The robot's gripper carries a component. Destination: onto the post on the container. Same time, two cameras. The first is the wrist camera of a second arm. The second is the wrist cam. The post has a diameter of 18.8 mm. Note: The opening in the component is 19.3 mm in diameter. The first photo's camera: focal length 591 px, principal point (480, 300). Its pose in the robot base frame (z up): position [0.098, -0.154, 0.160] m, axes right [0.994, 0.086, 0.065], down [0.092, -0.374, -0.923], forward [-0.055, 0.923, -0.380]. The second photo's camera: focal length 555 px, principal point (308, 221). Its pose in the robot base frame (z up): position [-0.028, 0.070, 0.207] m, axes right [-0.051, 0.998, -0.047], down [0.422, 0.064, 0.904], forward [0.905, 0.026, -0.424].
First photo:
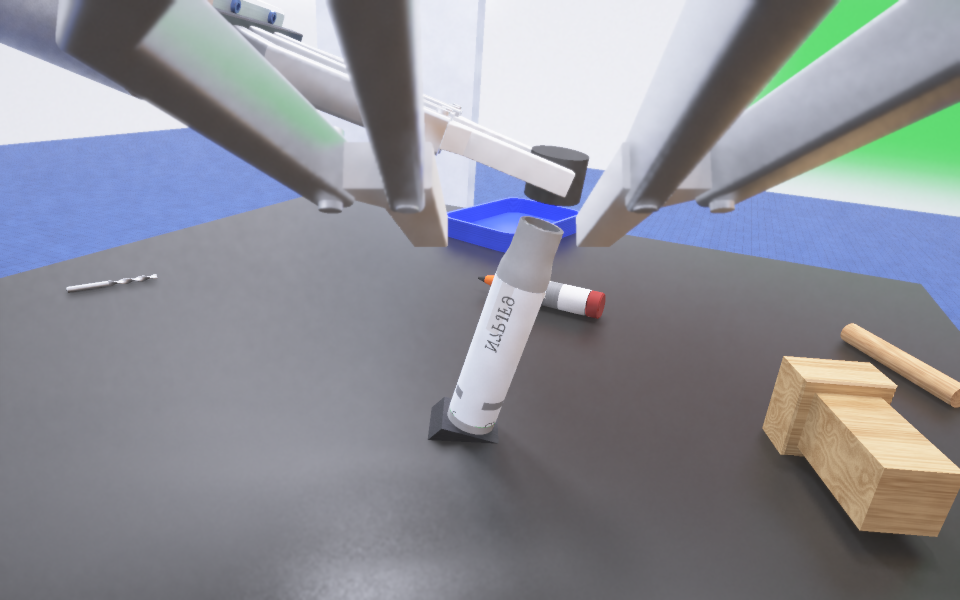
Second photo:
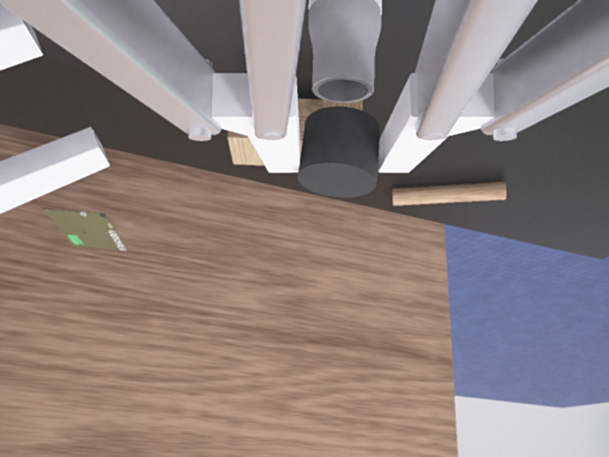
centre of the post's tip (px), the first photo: (542, 224)
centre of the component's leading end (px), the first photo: (551, 197)
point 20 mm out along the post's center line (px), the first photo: (559, 177)
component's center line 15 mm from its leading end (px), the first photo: (558, 160)
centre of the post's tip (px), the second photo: (342, 90)
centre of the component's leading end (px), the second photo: (342, 126)
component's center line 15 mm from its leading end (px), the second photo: (337, 171)
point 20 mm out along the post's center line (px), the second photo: (341, 153)
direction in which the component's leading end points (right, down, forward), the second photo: [0.11, -0.93, 0.36]
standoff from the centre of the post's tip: 11.6 mm
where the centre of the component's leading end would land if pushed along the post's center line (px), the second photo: (343, 90)
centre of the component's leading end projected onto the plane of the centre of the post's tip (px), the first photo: (541, 224)

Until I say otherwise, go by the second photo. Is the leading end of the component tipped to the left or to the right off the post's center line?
right

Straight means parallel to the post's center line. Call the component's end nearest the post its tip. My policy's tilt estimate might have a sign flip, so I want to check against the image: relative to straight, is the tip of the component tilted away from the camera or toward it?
The tip is tilted away from the camera.

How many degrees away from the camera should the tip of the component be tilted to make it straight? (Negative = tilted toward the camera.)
-10°
